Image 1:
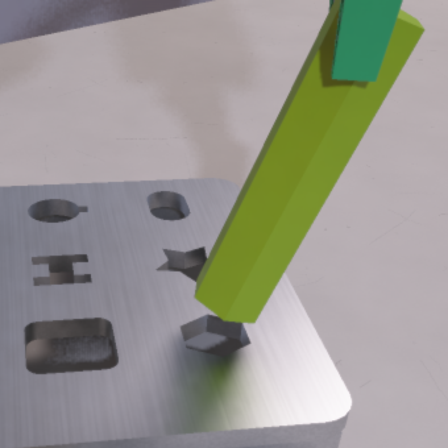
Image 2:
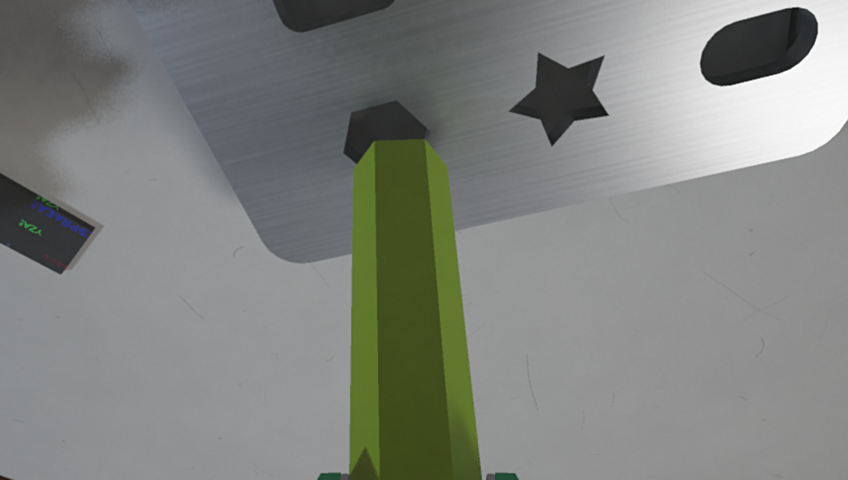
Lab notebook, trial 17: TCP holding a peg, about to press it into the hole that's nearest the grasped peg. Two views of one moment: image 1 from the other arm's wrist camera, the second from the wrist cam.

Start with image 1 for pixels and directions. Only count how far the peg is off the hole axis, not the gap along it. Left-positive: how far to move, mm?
2.0 mm

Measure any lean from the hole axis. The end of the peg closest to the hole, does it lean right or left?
It leans left.

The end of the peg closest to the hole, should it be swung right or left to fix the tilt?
It should be swung right.

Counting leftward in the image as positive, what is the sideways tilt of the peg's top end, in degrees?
-21°

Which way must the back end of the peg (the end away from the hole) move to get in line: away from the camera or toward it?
Toward it

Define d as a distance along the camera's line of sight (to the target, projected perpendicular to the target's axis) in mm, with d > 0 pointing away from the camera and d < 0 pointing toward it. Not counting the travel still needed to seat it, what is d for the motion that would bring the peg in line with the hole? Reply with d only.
-3.6

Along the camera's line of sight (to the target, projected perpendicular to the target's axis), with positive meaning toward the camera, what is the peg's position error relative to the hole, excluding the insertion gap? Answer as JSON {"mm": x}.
{"mm": -3.6}

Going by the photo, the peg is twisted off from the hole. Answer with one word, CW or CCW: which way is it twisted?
CW

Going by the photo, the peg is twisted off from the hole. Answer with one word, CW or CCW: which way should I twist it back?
CCW
